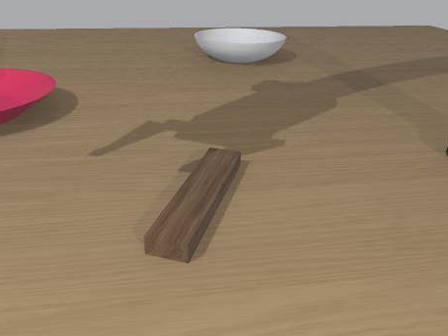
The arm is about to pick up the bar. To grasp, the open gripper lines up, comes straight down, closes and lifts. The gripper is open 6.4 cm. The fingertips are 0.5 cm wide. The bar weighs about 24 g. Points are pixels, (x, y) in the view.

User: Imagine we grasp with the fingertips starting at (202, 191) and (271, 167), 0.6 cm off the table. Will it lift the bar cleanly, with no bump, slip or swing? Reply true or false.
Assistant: false
